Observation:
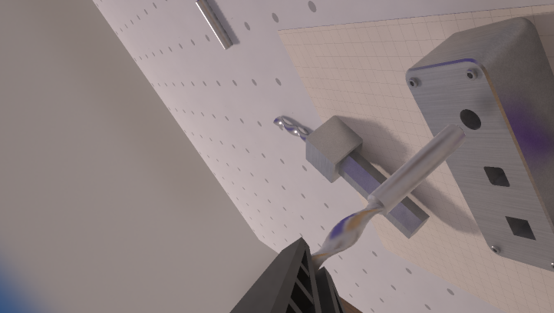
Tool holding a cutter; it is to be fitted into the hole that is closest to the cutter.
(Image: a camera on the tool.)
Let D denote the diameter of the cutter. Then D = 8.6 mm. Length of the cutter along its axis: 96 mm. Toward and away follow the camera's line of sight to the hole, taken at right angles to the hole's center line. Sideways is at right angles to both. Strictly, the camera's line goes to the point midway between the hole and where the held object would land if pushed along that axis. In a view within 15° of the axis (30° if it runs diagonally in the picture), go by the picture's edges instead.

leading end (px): [457, 132]
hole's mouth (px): [470, 119]
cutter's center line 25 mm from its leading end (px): [411, 173]
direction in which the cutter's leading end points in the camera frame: [0.74, -0.60, 0.32]
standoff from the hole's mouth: 8.6 mm
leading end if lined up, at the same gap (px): [455, 132]
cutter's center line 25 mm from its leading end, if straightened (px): [411, 173]
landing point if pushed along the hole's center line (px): [472, 119]
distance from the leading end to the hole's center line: 0.9 mm
